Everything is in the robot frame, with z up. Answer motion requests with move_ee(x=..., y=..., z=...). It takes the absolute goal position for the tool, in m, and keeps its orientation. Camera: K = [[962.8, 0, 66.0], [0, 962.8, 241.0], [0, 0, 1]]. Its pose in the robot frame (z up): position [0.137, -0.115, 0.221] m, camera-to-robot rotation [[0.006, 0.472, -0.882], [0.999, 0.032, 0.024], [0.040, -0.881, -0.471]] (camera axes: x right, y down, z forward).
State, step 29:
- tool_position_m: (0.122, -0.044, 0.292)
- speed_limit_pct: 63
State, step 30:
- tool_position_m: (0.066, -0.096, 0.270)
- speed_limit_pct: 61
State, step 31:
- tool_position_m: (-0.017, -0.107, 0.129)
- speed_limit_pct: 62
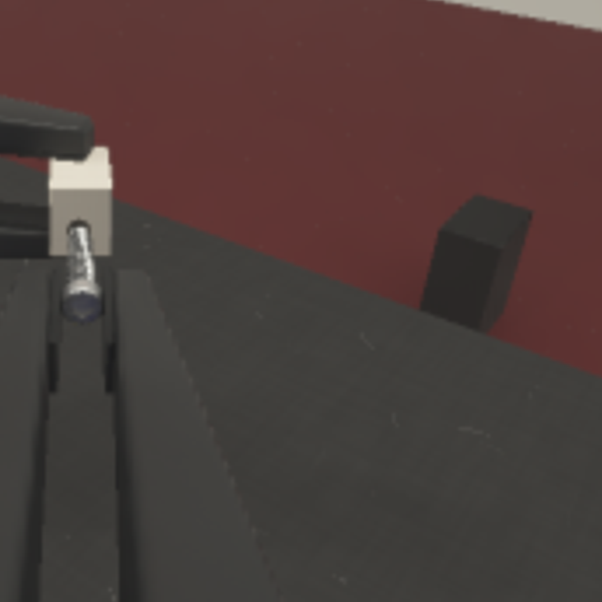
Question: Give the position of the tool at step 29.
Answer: (0.122, -0.044, 0.292)
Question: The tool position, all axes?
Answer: (-0.017, -0.107, 0.129)
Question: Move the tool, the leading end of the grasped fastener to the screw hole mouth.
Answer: move_ee(x=-0.025, y=-0.107, z=0.127)
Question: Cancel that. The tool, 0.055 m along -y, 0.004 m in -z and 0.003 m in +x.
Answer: move_ee(x=-0.014, y=-0.162, z=0.125)
